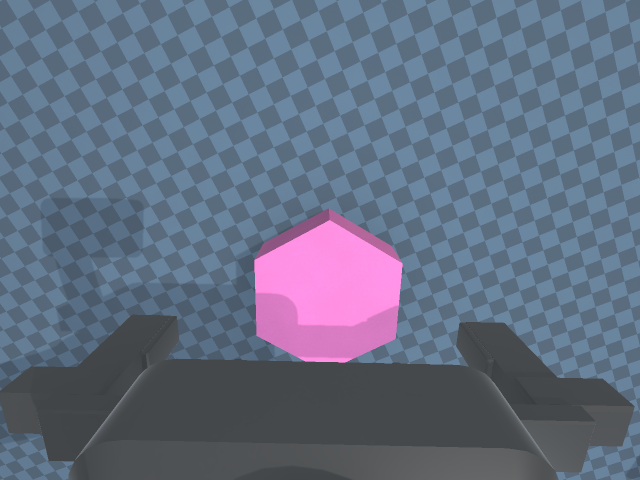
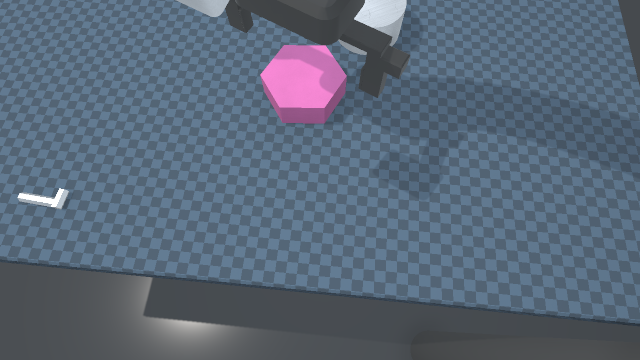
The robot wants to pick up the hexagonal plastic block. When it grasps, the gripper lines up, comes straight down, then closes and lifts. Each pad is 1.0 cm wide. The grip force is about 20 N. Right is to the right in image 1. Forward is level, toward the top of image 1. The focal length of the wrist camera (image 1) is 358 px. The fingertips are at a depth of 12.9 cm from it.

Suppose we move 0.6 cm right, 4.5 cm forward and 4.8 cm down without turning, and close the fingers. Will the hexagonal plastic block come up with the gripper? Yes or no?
No

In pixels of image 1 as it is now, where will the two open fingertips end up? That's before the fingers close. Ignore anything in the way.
(222, 185) and (443, 190)

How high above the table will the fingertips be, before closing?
0.6 cm

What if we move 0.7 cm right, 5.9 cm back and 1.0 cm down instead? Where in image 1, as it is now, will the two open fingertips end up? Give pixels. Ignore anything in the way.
(219, 438) and (450, 443)
